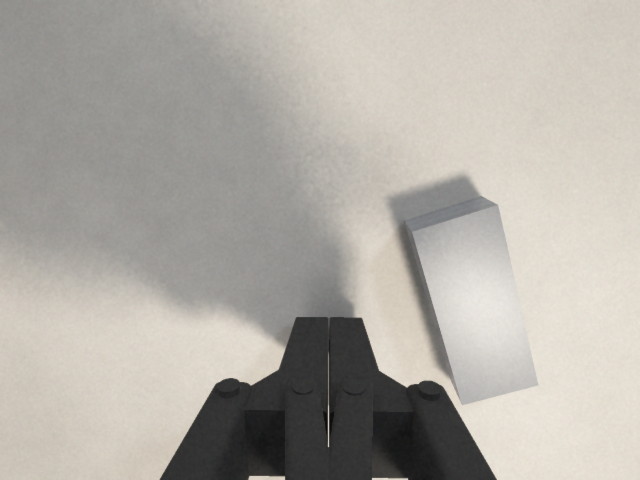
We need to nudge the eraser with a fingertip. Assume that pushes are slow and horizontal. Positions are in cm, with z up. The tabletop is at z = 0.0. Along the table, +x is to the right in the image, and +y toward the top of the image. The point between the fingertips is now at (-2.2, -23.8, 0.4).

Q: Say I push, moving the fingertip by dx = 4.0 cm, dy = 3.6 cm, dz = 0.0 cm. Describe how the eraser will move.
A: It slides, and turns clockwise by about 45° (seen from above).

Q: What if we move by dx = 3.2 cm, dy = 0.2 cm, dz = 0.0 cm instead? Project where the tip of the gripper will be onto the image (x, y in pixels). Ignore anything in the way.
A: (438, 336)

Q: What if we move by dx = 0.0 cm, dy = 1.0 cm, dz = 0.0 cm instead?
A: (329, 310)
